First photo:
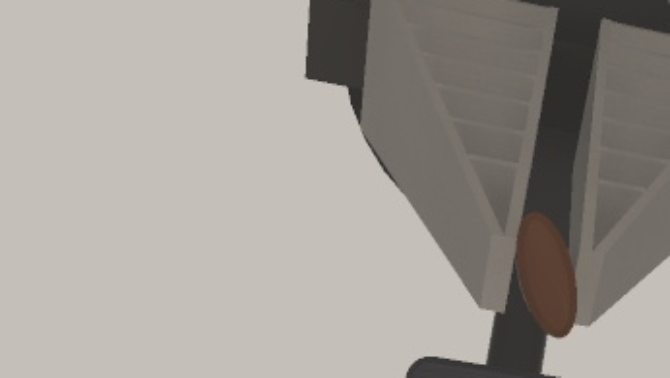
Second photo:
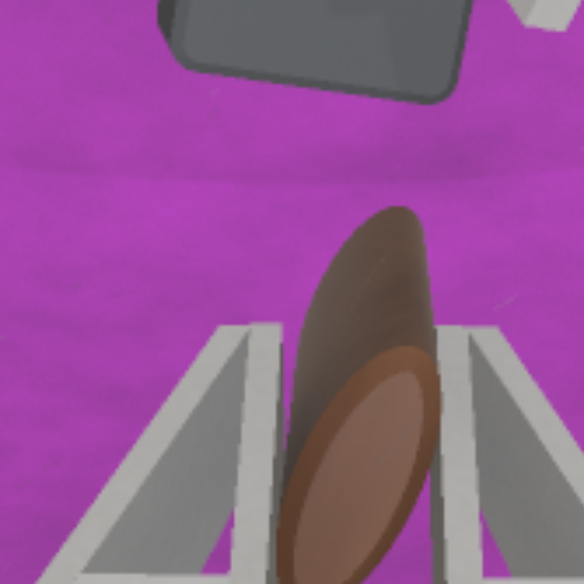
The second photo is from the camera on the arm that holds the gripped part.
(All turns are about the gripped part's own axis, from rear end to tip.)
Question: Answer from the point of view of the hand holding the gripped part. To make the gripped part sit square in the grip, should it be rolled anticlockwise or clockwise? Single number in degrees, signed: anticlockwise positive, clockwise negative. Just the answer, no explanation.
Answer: +22.8

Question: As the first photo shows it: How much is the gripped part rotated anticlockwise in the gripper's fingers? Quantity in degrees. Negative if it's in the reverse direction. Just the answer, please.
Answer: +22.8

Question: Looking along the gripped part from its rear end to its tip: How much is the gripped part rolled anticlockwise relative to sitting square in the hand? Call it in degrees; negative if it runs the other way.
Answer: -22.8
